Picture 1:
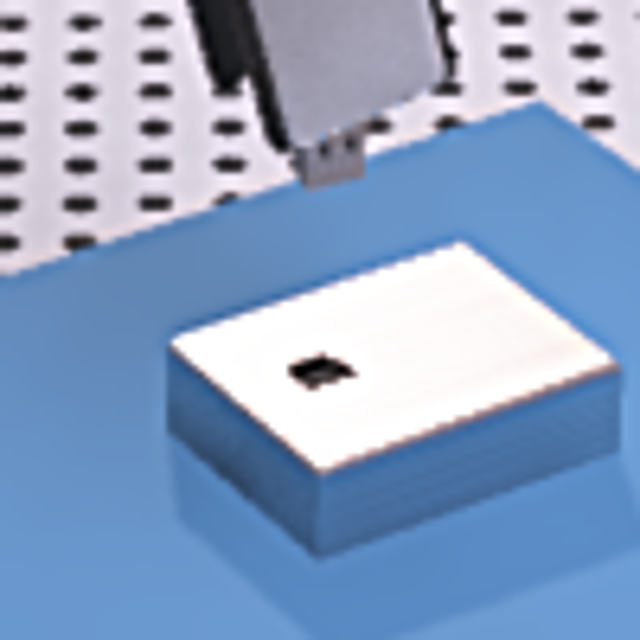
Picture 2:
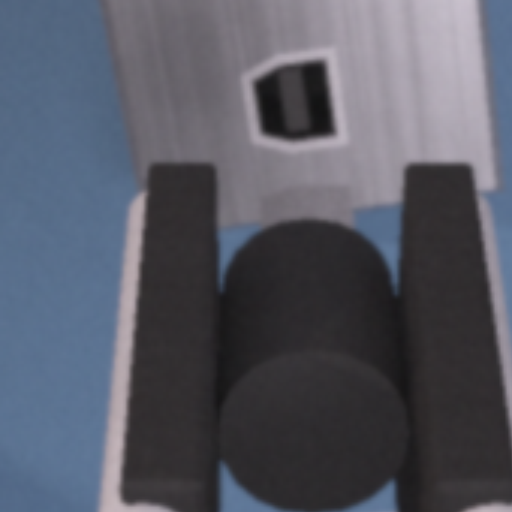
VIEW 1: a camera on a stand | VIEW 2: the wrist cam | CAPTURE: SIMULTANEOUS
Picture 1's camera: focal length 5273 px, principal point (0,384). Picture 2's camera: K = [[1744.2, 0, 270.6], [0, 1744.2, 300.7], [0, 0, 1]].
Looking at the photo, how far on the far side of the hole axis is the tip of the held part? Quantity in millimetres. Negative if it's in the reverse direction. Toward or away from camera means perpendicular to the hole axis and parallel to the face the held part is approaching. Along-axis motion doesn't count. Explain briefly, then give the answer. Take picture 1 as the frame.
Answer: Picture 1: tip at (325,172), hole at (319,371)
Picture 2: tip at (304,228), hole at (294,102)
Let g be the gap along the axis, d the offset away from picture 1's camera, and s the offset to the right in picture 1
s ≈ 0.5 mm
In picture 1 it looks 25.2 mm out along the axis: 0.84 g + 0.54 d = 25.2
In picture 2 it looks 0.6 mm across the axis (right is positive): -0.89 d + 0.46 s = 0.6
Solving: g = 30.3 mm, d = -0.4 mm
=> -0.4
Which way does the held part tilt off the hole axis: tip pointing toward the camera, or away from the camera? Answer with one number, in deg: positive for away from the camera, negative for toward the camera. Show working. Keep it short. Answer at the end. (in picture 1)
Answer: Tip at (325,172)
10 mm back along its center line: (325,103)
If it were straight, that would be at (325,103)
The difference has a component of 0.0 px away from the camera
At about 3.93 px/mm, that's 0.0 / 3.93 = 0.0 mm
Its tail end leans asin(0.0 / 10) = 0° that way
=> 0
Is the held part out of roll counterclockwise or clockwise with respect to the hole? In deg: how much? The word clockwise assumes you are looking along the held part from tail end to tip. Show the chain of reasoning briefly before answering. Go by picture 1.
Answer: Across its tip, its midline runs from (296,179) to (353,166)
Matched to the hole, that would run from (298,181) to (351,163)
So it's rolled about 9° clockwise
=> clockwise, 9°
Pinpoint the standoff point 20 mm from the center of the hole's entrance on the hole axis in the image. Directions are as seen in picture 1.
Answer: (320,239)
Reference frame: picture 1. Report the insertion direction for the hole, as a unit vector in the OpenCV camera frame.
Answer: [0.03, 0.84, 0.54]
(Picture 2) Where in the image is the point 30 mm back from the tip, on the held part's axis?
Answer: (312,416)
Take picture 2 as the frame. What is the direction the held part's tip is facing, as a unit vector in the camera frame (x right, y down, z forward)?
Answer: [0.00, -0.46, 0.89]
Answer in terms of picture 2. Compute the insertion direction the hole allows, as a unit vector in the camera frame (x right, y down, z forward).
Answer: [0.00, -0.46, 0.89]
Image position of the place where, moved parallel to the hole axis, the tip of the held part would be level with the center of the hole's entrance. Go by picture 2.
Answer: (299,99)
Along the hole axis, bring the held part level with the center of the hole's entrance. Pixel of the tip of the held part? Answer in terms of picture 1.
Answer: (323,372)
